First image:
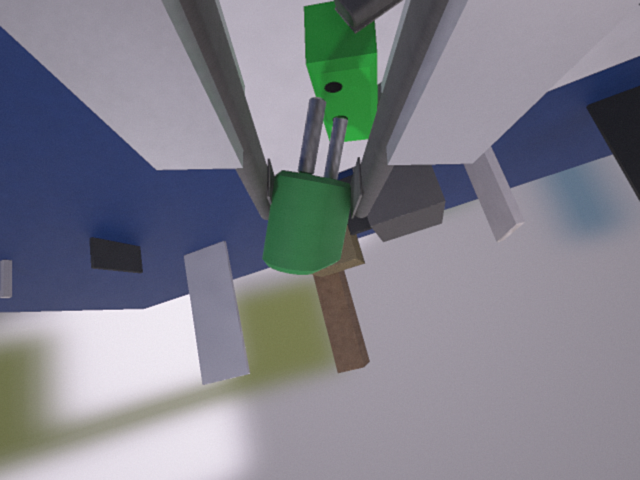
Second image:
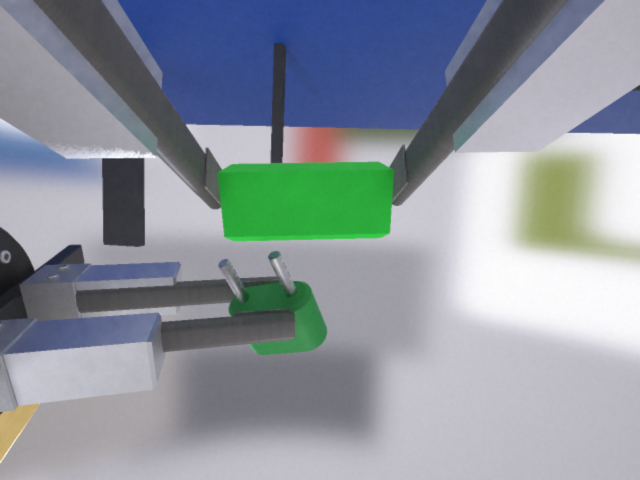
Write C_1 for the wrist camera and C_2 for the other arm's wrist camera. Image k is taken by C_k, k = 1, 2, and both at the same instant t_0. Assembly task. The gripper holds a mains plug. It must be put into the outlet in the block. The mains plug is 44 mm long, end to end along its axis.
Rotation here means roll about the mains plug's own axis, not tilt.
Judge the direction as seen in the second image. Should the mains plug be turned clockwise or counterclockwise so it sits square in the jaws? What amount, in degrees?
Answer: 23° counterclockwise
